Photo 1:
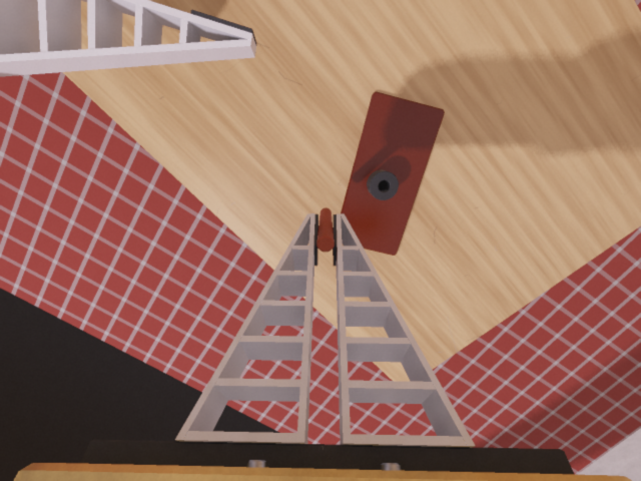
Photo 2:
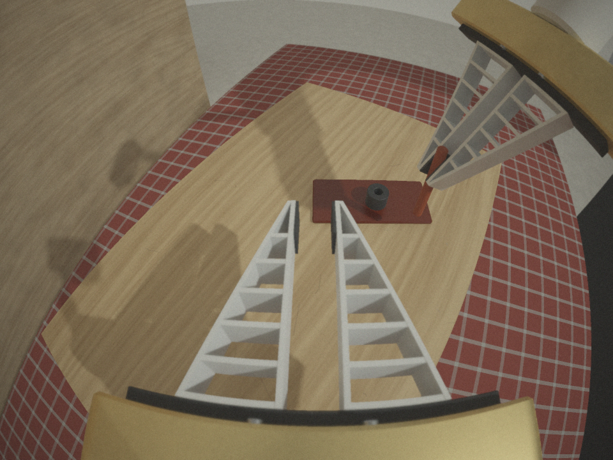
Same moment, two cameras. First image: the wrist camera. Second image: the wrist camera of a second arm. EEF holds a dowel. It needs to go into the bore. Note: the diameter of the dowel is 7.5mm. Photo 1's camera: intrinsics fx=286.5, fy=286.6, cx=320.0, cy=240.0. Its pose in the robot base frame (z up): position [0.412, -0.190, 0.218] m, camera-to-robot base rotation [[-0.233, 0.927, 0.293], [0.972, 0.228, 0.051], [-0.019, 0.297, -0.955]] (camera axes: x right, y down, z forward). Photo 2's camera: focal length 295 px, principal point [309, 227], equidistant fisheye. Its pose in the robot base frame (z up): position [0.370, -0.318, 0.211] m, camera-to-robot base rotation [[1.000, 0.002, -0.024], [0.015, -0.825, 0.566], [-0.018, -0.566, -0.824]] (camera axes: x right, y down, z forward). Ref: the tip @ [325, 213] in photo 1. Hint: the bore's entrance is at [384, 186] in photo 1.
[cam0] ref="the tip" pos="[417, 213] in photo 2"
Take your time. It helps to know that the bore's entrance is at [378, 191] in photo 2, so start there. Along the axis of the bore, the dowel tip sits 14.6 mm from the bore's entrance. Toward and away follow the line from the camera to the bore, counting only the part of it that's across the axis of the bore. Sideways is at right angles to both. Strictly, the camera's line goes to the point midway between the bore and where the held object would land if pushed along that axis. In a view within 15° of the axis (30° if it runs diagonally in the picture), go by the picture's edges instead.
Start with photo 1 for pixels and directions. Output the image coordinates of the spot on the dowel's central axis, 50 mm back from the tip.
[325, 234]
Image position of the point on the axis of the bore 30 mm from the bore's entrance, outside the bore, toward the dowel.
[394, 192]
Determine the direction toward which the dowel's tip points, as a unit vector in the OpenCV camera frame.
[0.02, -0.30, 0.95]
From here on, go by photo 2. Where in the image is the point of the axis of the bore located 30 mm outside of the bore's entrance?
[384, 166]
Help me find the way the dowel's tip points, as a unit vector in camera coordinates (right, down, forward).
[0.02, 0.57, 0.82]
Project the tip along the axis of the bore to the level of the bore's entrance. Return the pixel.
[412, 223]
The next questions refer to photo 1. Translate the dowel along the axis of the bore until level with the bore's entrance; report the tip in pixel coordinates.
[325, 208]
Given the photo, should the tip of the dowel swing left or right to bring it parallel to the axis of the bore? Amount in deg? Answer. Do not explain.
0.0°
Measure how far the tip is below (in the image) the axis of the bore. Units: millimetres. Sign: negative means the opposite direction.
15.9
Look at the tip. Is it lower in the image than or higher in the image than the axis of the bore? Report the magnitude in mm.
lower, 15.9 mm
